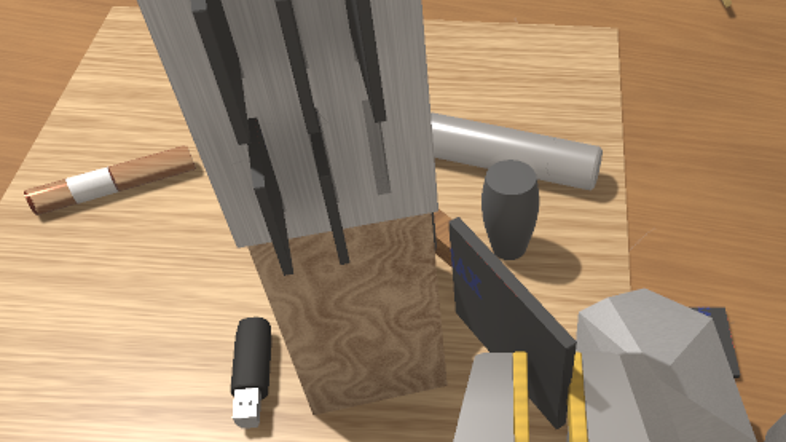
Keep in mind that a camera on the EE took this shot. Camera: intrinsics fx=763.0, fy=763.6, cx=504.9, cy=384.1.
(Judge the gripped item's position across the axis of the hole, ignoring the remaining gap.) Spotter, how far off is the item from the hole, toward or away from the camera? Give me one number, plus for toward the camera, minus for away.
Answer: +4.9 mm
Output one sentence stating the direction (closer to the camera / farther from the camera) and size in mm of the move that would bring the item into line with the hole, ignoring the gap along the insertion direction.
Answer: Move it 4.9 mm farther from the camera.
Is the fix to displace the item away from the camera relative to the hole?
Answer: Yes
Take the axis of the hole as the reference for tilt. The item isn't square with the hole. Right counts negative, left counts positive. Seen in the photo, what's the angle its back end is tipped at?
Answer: -20°
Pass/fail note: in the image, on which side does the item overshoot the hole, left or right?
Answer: Right
